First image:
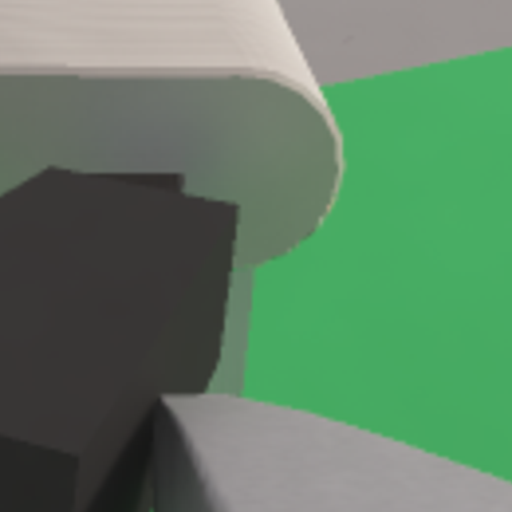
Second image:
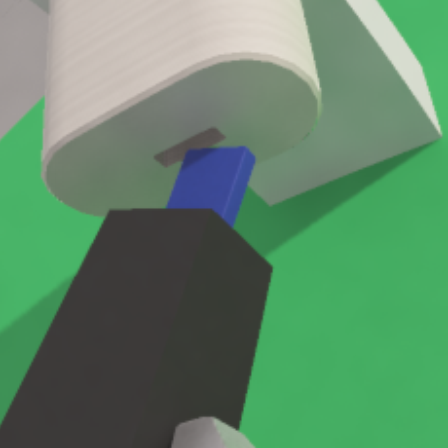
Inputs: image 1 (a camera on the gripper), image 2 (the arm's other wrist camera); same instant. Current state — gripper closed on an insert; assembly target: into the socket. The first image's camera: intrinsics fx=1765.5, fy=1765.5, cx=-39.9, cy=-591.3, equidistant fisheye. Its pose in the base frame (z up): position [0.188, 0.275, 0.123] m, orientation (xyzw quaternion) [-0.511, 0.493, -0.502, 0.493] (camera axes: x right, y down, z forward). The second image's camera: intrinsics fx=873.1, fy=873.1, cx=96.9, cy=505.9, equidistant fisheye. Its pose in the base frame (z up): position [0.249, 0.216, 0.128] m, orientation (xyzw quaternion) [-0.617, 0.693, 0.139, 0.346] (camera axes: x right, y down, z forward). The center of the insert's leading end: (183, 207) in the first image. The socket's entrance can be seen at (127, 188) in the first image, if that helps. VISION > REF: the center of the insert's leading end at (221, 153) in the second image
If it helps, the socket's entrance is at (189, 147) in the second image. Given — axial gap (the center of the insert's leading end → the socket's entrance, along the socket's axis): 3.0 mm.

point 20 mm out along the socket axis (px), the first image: (149, 304)
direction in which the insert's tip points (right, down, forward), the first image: [0.42, 0.04, 0.91]
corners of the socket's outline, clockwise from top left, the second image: (152, 156), (214, 126), (227, 138), (165, 168)
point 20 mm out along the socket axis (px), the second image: (198, 281)
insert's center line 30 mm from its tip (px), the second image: (140, 381)
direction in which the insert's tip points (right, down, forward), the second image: [0.33, -0.94, 0.05]
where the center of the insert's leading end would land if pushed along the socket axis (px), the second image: (219, 134)
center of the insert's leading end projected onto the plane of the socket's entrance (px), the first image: (179, 191)
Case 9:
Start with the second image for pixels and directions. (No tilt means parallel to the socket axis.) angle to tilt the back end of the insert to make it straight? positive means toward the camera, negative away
+12°
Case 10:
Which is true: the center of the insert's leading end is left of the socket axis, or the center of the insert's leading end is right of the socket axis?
right
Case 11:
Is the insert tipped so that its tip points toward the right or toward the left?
Its tip points toward the right.
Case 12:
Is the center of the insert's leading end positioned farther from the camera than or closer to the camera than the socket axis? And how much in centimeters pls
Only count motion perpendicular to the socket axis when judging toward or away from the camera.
closer, 0.20 cm
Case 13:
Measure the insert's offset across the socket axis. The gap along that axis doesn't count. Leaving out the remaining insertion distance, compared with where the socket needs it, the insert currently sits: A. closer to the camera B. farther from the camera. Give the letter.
A
